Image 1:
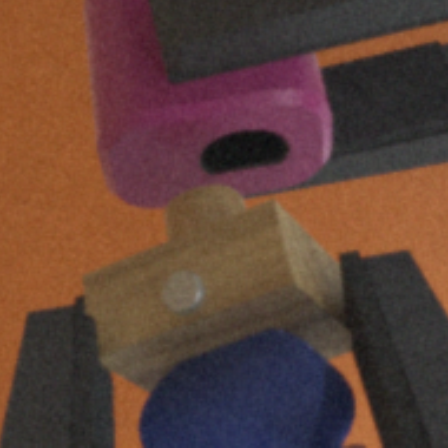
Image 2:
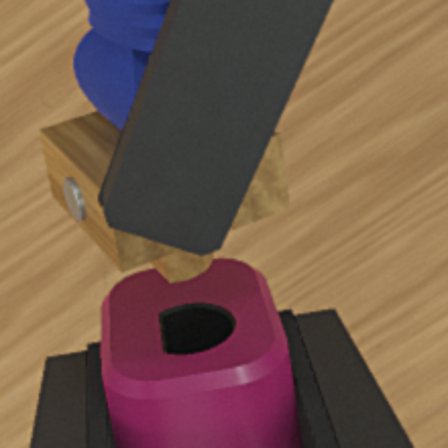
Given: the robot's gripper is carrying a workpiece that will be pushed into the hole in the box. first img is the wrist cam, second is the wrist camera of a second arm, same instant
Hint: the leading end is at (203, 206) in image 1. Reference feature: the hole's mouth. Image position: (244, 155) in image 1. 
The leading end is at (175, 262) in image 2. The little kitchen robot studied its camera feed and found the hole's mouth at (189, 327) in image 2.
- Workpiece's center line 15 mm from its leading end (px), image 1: (228, 326)
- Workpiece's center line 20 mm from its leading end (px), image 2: (149, 116)
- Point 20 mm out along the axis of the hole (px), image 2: (163, 175)
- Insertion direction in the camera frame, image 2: [0.17, 0.96, 0.22]
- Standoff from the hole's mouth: 6 mm
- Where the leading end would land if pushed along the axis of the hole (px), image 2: (182, 302)
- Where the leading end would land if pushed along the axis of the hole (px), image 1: (196, 164)
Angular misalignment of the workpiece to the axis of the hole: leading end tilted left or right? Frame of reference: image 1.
Left
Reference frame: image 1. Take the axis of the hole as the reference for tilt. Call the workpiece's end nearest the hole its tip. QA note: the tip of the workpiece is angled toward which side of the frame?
Left
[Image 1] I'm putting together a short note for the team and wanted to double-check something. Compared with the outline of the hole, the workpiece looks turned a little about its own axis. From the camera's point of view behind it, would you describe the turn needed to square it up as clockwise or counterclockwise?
Clockwise
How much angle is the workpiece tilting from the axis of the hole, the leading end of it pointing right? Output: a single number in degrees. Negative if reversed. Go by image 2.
0
